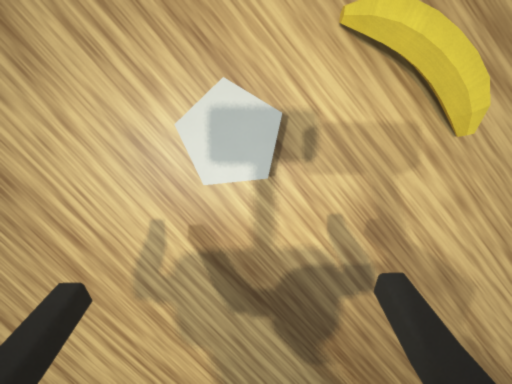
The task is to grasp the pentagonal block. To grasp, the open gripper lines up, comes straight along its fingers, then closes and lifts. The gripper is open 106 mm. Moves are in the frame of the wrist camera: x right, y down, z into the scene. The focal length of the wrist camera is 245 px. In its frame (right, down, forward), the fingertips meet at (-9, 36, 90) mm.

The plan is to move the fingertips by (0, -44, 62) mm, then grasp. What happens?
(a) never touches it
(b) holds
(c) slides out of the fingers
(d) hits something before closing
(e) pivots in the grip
b
